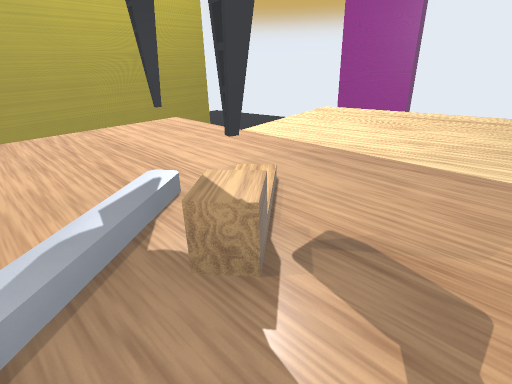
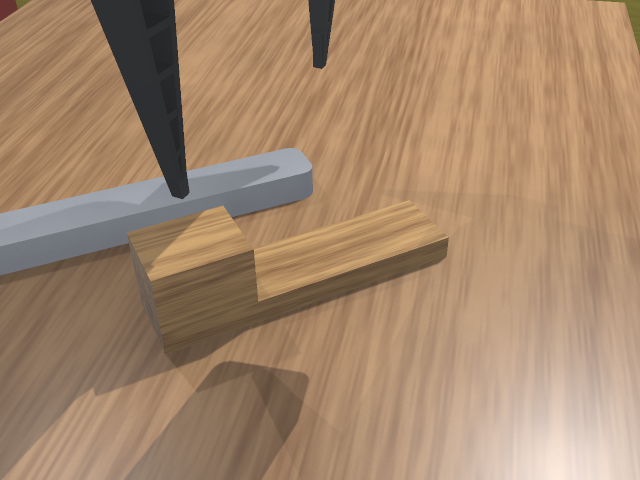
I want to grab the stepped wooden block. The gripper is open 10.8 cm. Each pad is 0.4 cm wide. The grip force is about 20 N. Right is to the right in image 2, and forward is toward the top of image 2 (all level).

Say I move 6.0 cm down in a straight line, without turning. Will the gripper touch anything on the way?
Yes
